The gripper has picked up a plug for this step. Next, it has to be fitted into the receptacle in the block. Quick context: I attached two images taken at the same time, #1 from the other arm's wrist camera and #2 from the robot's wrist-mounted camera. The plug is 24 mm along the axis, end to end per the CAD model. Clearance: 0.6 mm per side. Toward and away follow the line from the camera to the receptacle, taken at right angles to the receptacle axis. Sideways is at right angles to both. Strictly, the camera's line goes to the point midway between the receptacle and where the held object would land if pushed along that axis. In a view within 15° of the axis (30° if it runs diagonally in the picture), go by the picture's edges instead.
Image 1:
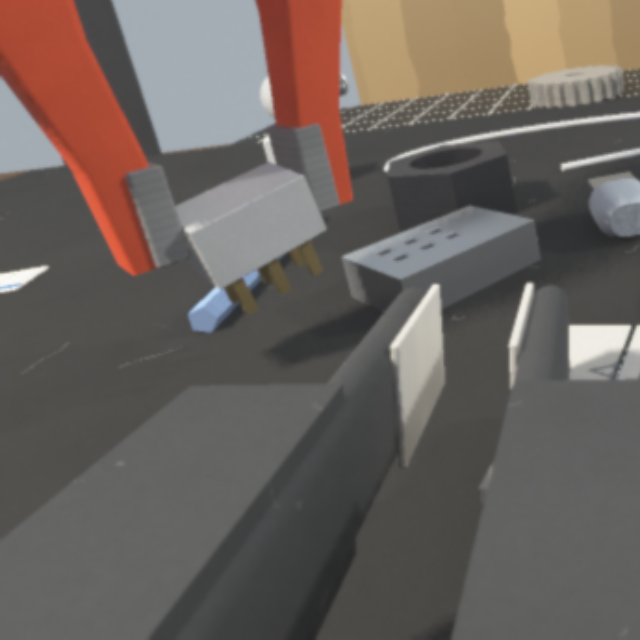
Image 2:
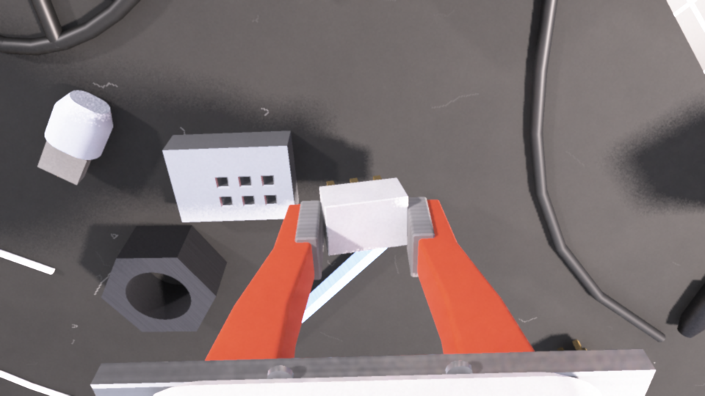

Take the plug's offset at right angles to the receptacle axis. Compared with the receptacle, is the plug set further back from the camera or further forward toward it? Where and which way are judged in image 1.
Further forward
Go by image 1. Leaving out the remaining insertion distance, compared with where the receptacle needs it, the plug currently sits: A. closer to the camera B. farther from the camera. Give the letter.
A
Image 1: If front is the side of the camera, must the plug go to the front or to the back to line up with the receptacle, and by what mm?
To the back, 15.7 mm.
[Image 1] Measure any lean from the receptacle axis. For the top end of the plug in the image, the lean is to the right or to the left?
left
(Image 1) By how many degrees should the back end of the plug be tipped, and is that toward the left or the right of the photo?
7°, toward the right.
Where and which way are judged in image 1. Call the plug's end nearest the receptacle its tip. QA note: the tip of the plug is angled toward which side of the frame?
Right
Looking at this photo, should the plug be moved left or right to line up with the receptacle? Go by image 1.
It should be moved right.
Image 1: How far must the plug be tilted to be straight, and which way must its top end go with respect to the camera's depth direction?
9 degrees, top end away from the camera
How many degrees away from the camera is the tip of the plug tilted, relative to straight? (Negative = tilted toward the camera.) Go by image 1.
9°
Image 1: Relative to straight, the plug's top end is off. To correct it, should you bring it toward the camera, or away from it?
away
